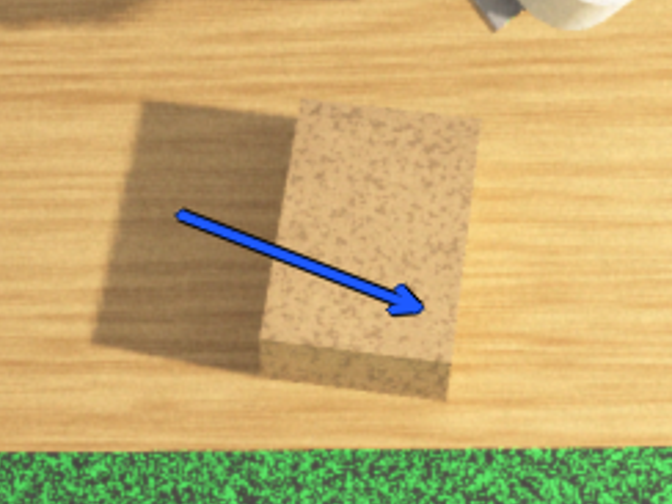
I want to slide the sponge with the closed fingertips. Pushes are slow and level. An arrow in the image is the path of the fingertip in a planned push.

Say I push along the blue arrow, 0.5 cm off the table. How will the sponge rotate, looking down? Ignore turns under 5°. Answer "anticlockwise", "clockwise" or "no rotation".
anticlockwise
